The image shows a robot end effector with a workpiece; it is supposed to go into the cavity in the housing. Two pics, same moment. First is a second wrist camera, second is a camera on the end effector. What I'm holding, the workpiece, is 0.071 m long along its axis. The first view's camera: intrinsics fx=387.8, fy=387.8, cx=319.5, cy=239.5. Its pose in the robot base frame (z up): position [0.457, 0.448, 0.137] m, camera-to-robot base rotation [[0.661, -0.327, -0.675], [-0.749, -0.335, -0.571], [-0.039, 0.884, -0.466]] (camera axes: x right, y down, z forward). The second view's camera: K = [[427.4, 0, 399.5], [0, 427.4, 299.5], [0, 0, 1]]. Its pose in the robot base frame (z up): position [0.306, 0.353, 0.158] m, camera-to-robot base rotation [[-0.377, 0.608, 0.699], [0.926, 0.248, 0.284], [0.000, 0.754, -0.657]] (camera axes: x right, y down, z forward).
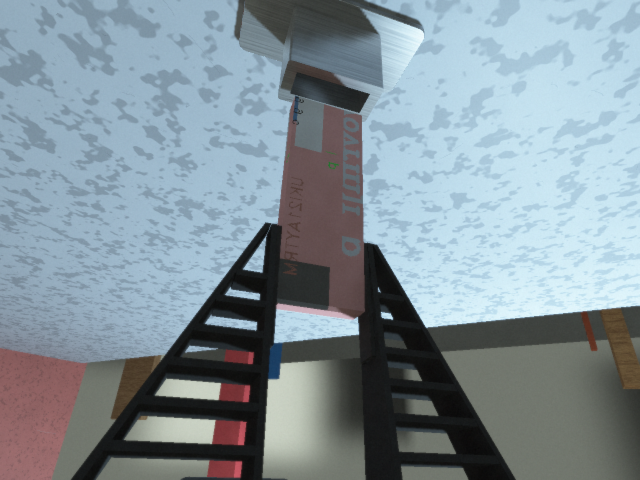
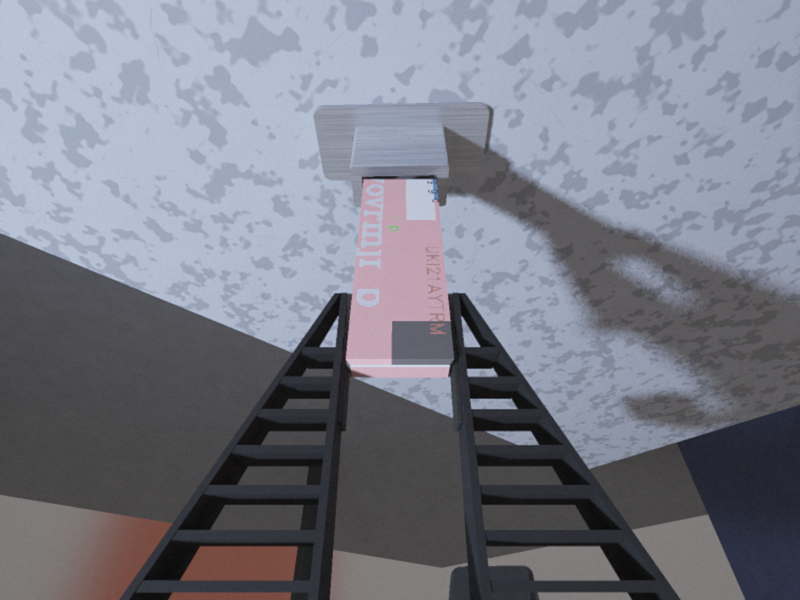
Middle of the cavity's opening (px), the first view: (329, 93)
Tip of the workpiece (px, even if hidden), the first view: (325, 111)
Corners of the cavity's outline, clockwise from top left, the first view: (296, 72), (370, 93), (359, 113), (289, 93)
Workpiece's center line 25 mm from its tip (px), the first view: (323, 169)
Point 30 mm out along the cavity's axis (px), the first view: (327, 163)
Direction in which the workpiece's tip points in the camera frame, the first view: [0.04, -0.88, 0.47]
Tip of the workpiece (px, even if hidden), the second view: (400, 187)
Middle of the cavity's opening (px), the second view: (399, 187)
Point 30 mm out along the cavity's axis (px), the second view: (399, 245)
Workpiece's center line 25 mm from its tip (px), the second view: (400, 236)
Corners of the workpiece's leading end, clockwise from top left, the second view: (366, 180), (433, 180), (432, 194), (367, 194)
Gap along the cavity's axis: 5.0 mm
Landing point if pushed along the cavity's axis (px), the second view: (400, 178)
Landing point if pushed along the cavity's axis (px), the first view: (326, 100)
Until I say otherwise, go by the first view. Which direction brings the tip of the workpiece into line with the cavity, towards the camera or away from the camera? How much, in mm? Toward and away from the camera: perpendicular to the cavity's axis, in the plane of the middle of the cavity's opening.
3.2 mm towards
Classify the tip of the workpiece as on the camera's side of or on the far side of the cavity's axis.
Far side
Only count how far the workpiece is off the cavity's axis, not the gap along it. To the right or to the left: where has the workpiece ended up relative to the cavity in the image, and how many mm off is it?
To the left, 1.1 mm
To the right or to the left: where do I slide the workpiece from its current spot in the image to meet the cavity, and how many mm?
To the right, 1.1 mm
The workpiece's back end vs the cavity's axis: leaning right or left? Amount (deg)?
0 degrees
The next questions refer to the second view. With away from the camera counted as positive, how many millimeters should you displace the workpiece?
3.4 mm
